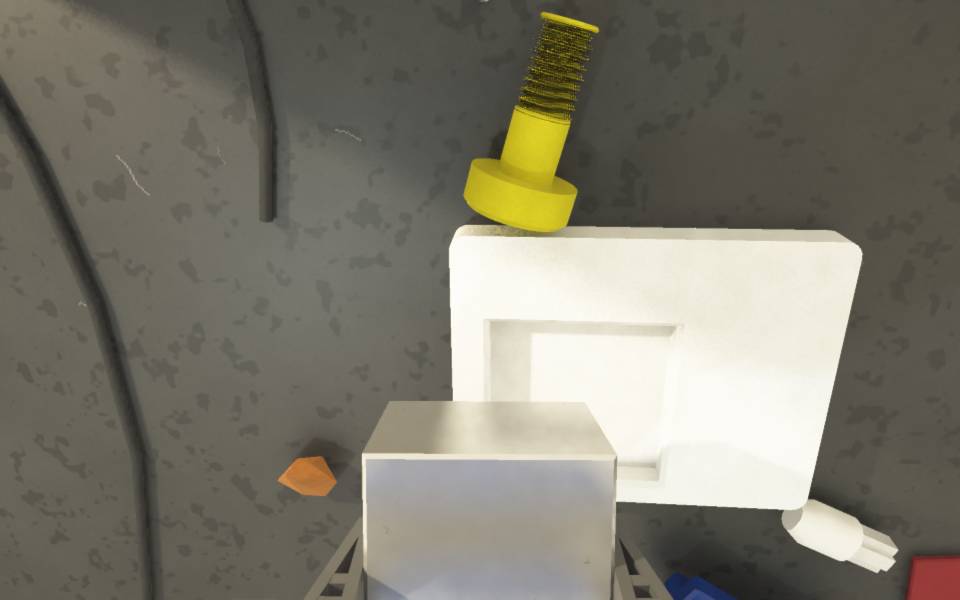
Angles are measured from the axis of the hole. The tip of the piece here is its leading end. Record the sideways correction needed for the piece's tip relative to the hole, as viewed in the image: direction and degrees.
Right, 5.0°
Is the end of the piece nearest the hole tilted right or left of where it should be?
left
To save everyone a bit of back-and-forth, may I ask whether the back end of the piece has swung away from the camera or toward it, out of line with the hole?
Toward
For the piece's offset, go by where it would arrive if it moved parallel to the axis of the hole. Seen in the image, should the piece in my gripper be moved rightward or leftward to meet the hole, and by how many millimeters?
Rightward, 27.4 mm
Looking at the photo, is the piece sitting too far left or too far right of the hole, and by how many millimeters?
Too far left, 27.4 mm
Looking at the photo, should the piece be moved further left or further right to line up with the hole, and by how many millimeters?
Further right, 27.4 mm
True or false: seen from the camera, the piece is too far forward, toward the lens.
False
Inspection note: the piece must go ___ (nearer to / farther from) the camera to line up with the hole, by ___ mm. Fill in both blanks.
Nearer to, 9.3 mm
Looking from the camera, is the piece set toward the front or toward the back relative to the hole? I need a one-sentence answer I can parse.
It is set toward the back.
